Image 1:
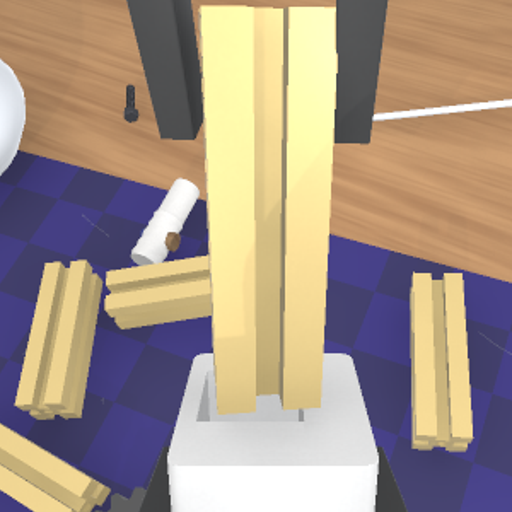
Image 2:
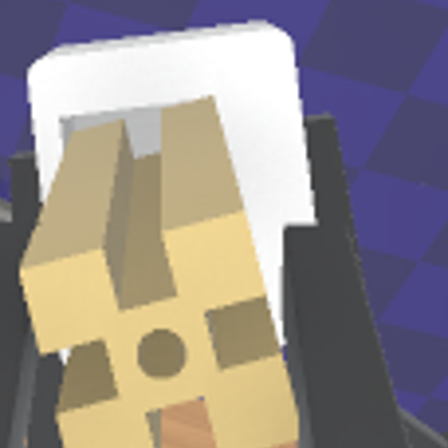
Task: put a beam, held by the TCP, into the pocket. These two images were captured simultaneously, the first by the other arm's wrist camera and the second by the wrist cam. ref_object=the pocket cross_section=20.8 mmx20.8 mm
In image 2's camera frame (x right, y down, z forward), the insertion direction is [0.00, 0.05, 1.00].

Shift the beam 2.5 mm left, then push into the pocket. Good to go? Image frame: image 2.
Not yet. Tilt the beam's back end 2.8° up in the image, pivoting on its tip. Twist it 7.4° clockwise, as seen from its back end. Then make that move, and guide it straight in.

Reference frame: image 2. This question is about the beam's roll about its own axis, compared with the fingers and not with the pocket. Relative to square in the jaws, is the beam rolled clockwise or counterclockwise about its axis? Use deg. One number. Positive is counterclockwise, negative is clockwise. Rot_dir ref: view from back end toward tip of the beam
15.3

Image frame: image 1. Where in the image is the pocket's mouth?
(252, 393)

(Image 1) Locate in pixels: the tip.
(263, 383)

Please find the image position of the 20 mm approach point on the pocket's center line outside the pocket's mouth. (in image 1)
(250, 304)

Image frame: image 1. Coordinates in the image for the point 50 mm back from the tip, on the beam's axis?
(263, 135)

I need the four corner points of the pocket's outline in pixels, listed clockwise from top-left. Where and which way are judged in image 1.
(207, 369), (299, 369), (304, 421), (196, 421)

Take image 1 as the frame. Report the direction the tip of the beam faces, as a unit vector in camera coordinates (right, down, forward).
[-0.01, 0.91, 0.42]

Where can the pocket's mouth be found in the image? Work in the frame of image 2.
(143, 183)

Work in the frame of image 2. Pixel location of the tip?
(160, 185)

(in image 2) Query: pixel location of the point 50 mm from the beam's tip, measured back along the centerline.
(161, 289)

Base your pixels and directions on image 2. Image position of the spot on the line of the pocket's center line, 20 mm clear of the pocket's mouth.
(139, 209)

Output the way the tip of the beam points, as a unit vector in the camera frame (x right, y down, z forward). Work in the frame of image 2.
[-0.02, 0.00, 1.00]

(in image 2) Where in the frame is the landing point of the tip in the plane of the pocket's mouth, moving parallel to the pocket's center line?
(161, 182)

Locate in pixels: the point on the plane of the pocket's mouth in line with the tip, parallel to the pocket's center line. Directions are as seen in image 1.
(263, 393)
